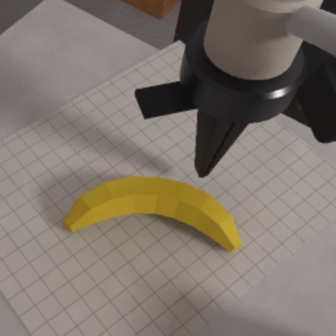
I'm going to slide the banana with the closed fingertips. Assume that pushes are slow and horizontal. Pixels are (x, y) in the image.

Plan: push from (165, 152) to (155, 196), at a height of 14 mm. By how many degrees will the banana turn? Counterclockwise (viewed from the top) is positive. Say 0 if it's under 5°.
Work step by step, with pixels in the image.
In the image, it goes mostly down.
The center of mass is at (154, 204).
The push's line passes through the center of mass.
Pushing down, through the center of mass, slides it with almost no turn.
Answer: 0
